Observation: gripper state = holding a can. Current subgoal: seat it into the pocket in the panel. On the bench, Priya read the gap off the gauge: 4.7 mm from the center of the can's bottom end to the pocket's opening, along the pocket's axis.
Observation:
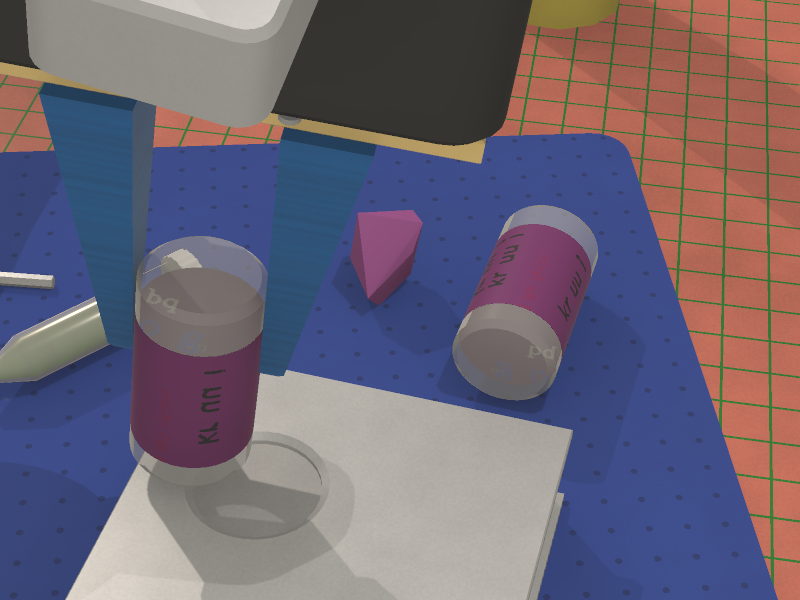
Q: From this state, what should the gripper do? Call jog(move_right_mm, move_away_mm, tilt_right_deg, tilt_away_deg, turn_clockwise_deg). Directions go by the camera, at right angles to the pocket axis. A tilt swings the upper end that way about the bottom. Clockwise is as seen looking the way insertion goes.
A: jog(16.6, -10.8, -6, 2, 0)
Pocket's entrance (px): (257, 483)
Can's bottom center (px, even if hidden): (190, 445)
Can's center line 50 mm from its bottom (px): (201, 305)
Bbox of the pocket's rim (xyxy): [192, 437, 321, 532]
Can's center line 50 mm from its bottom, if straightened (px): (178, 301)
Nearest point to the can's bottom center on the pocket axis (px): (256, 471)
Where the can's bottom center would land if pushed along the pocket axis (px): (191, 457)
